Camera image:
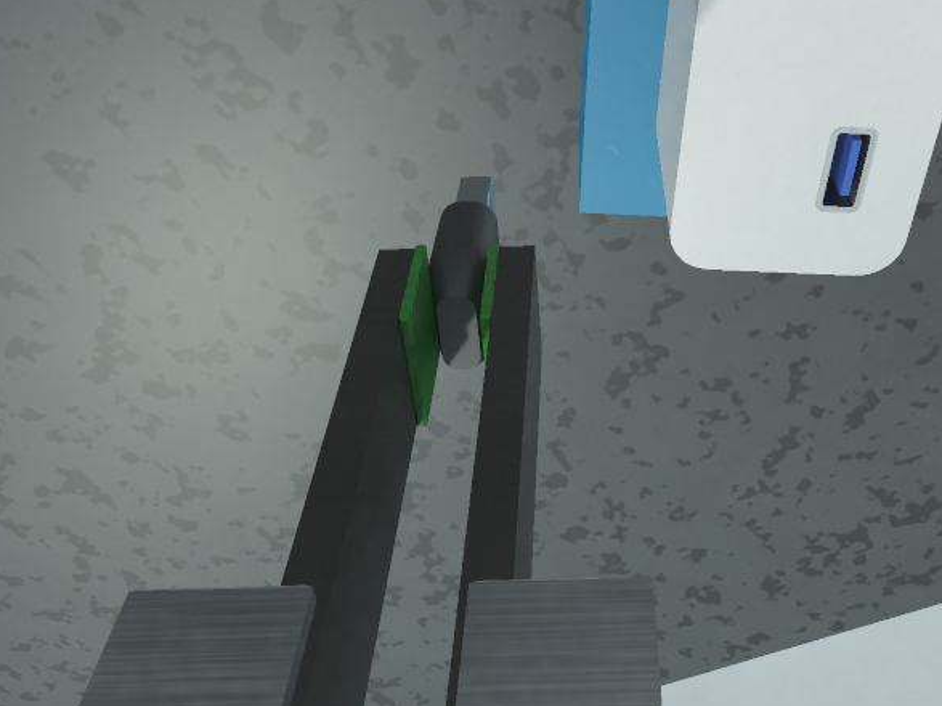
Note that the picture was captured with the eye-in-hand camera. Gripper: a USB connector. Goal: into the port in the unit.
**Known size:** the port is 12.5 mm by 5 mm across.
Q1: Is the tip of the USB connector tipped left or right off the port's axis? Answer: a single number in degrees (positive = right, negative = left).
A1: -1
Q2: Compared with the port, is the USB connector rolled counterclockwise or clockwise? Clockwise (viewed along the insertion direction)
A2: Counterclockwise
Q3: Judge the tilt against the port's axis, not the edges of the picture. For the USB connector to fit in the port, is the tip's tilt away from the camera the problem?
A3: Yes
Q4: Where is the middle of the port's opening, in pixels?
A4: (846, 170)
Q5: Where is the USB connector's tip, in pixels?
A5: (480, 213)
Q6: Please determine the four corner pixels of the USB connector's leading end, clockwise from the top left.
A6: (460, 176), (492, 175), (499, 249), (468, 250)
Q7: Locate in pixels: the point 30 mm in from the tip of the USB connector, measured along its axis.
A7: (459, 331)
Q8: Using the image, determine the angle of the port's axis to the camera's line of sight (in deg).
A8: 33°
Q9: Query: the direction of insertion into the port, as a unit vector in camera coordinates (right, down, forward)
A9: [-0.01, -0.61, 0.79]
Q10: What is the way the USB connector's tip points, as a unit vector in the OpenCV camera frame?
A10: [-0.01, -0.55, 0.83]
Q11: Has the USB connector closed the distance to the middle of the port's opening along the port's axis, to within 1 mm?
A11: No
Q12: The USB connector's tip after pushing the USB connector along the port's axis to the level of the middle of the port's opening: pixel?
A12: (485, 180)
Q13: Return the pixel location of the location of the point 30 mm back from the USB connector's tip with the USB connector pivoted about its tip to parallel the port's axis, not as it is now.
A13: (461, 345)
